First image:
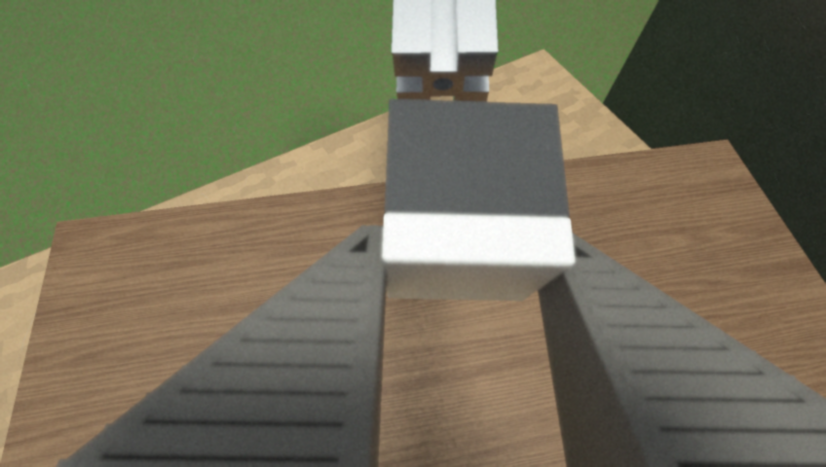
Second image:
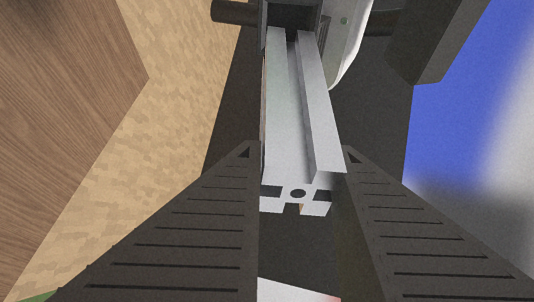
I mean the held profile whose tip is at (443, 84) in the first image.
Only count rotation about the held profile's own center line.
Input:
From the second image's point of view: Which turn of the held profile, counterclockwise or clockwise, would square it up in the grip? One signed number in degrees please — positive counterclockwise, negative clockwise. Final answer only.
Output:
4
